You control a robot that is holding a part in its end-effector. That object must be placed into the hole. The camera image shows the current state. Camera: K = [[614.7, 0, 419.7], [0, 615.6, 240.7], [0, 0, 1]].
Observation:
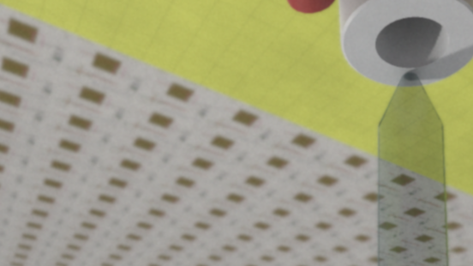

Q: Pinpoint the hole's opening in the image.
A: (412, 43)
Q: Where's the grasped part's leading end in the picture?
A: (409, 77)
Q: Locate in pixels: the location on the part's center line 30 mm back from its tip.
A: (412, 237)
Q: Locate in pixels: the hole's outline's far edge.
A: (414, 67)
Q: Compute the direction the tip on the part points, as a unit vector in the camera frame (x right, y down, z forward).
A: [-0.02, -0.95, 0.33]
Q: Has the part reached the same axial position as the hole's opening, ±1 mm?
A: yes
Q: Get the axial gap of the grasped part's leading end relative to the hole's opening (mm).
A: 0 mm
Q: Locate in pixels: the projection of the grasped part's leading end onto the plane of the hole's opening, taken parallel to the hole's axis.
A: (409, 75)
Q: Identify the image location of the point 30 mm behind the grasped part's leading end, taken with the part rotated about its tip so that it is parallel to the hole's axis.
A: (425, 231)
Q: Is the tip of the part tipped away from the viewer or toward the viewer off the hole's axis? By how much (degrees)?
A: toward, 3.8°
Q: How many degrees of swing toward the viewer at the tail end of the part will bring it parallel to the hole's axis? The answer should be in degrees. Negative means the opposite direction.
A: 3.8
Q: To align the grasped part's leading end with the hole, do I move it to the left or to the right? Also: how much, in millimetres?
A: right, 1 mm
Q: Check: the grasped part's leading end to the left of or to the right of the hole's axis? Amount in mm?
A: left, 1 mm
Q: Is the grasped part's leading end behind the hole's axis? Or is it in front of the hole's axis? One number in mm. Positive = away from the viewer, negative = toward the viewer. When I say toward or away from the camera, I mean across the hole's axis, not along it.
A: 8
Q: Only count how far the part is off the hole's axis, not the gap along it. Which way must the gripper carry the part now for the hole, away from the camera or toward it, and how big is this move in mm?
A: Toward the camera, 8 mm.
